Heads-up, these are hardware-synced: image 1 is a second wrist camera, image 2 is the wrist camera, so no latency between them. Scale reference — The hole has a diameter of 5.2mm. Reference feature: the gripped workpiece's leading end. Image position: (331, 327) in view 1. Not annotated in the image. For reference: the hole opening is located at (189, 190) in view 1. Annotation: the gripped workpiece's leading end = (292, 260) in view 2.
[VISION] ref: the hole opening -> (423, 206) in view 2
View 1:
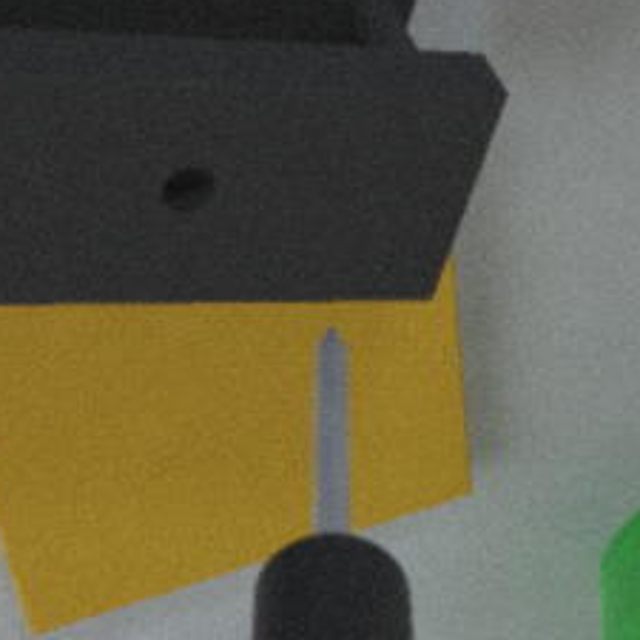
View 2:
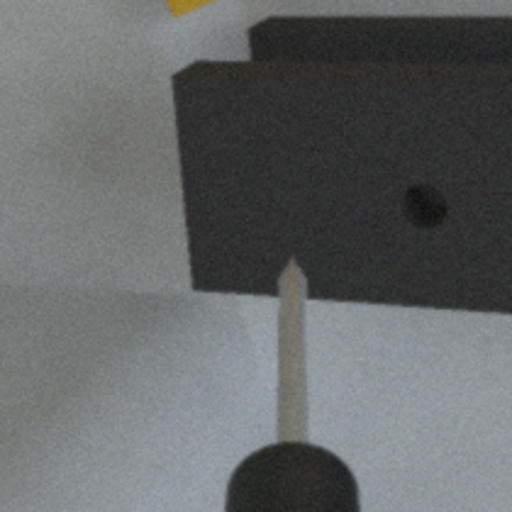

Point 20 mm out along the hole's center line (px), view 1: (245, 341)
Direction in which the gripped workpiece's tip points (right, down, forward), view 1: [0.00, -0.32, 0.95]
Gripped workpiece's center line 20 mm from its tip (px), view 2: (292, 380)
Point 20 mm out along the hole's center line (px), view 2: (366, 276)
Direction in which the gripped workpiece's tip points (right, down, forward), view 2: [0.00, -0.32, 0.95]
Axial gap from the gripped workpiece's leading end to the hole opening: 18 mm
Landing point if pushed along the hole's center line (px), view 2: (350, 200)
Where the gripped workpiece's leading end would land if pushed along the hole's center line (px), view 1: (274, 194)

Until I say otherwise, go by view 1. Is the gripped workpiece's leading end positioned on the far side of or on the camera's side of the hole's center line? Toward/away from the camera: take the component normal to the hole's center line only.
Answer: Far side

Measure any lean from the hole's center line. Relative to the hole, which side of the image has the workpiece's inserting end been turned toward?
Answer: Right

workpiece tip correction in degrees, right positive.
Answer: -12.1

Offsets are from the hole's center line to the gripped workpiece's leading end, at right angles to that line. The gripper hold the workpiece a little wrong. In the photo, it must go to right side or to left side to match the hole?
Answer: Left side

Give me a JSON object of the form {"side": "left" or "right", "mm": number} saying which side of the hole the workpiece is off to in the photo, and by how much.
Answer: {"side": "right", "mm": 7}

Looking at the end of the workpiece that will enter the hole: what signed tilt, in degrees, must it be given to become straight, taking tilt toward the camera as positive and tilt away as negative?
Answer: 19.0°
